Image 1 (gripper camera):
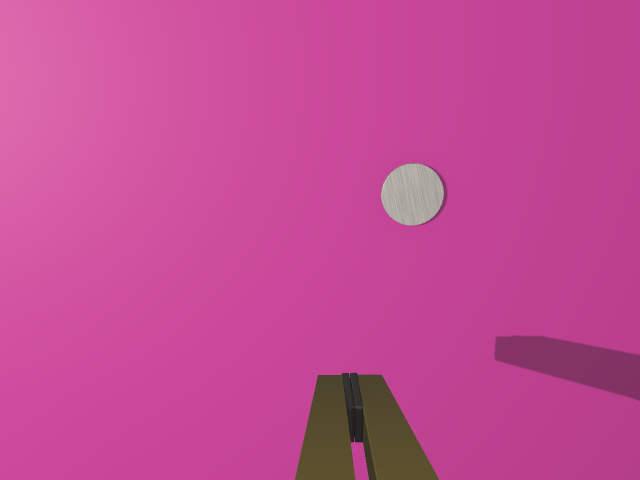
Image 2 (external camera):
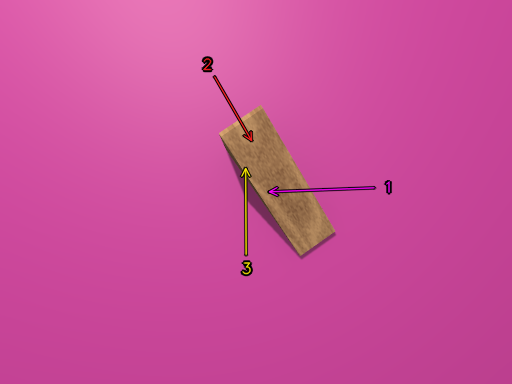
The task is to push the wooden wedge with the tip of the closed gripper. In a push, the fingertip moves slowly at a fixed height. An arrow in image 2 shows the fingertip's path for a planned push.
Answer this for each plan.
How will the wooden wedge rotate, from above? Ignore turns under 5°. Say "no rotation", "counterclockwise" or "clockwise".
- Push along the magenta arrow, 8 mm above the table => clockwise
